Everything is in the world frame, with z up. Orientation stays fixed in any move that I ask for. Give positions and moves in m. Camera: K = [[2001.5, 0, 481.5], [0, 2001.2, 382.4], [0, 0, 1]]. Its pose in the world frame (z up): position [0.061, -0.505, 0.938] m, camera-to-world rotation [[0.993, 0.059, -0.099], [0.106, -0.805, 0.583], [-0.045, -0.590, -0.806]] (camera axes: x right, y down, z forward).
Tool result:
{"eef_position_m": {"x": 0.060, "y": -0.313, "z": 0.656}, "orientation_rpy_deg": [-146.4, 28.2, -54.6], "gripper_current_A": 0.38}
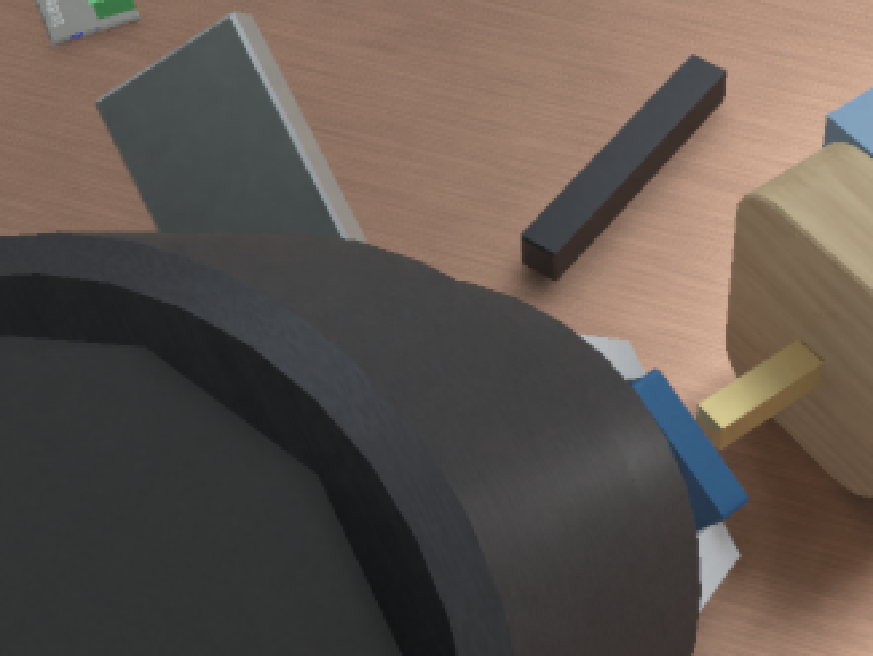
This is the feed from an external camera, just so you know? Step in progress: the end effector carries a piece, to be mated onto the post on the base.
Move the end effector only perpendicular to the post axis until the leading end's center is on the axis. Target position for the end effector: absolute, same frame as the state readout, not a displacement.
{"x": 0.059, "y": -0.312, "z": 0.652}
